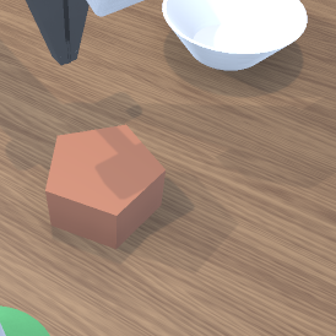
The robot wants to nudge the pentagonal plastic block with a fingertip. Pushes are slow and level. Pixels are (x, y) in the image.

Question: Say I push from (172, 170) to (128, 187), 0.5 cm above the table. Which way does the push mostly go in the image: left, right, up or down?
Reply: left

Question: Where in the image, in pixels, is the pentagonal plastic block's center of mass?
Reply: (102, 184)

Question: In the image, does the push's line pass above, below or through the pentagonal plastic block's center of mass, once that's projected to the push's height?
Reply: Through it

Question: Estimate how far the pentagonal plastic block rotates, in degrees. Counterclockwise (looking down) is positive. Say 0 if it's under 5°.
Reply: 0
